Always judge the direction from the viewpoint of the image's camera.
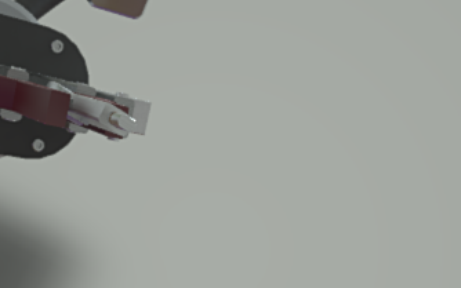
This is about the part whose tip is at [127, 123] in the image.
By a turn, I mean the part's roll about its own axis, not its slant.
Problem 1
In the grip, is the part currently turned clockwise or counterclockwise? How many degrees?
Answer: Clockwise, 18°
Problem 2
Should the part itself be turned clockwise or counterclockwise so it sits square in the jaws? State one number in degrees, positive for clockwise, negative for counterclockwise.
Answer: -18
